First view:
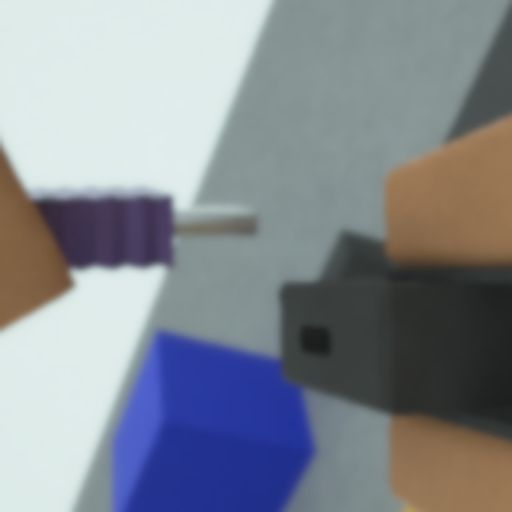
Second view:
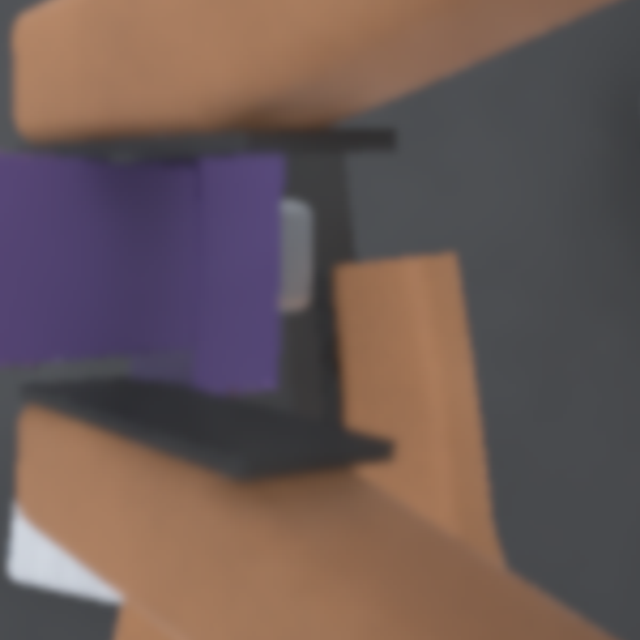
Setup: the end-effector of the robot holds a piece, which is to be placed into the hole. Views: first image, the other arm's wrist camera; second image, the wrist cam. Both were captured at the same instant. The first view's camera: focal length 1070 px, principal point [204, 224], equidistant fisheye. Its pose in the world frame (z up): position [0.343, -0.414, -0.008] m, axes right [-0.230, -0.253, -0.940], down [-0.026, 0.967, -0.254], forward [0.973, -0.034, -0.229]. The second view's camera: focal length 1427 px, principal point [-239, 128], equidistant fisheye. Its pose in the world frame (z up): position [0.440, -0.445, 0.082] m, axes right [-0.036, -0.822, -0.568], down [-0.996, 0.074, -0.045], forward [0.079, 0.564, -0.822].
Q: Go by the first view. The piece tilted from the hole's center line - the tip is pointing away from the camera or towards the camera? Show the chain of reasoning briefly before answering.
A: Tip at [247, 221]
10 mm back along its center line: [138, 223]
If it were straight, that would be at [139, 222]
The difference has a component of 0.9 px away from the camera
At about 2.01 px/mm, that's 0.9 / 2.01 = 0.4 mm
Its rear end leans asin(0.4 / 10) = 2° that way, so its tip points towards the camera
Final answer: Towards

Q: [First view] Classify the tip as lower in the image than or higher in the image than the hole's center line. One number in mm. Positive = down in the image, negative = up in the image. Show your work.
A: Tip at [247, 221], hole at [314, 340]
Gap along the axis ≈ 6.2 mm
Pushed straight in, it lands at [312, 220]
Its miss has a component of 120.7 px up in the image
Scale that way ≈ 10.77 px/mm
Offset = 120.7 / 10.77 = 11.2 mm
Final answer: -11.2
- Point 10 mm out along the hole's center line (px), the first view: [210, 345]
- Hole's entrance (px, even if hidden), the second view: [224, 264]
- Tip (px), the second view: [299, 256]
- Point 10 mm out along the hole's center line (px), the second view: [162, 270]
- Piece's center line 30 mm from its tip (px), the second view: [76, 258]
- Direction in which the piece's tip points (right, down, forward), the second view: [0.77, 0.07, 0.63]
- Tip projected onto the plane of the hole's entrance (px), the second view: [333, 253]
